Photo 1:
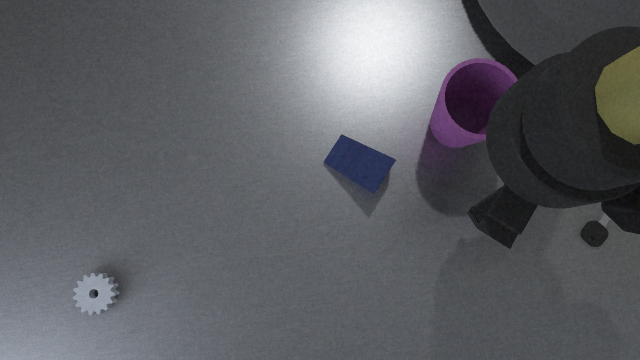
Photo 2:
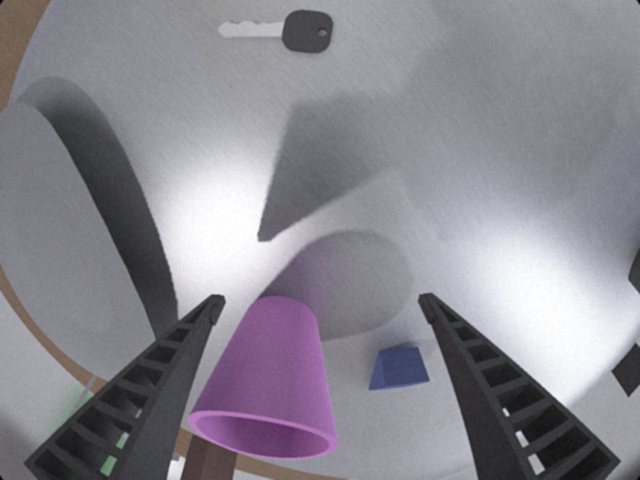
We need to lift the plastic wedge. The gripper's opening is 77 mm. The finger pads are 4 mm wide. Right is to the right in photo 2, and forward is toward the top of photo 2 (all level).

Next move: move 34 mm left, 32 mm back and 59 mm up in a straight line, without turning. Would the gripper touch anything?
No.
